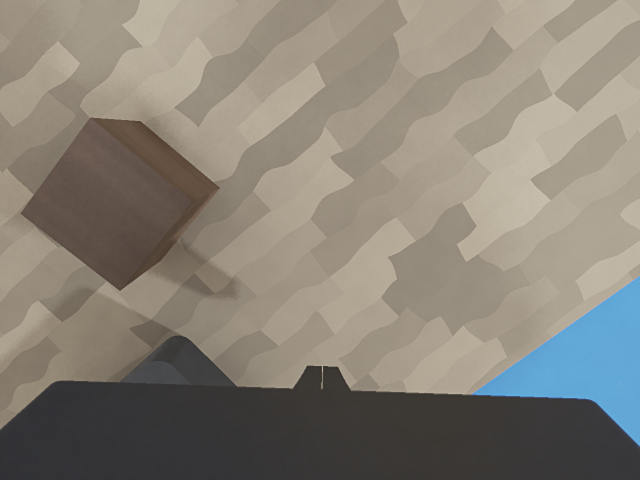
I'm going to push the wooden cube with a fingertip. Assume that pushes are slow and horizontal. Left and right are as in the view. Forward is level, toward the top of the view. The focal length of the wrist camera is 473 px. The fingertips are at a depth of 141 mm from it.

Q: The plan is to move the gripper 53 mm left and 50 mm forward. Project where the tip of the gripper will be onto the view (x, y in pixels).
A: (132, 208)

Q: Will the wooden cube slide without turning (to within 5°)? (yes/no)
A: yes
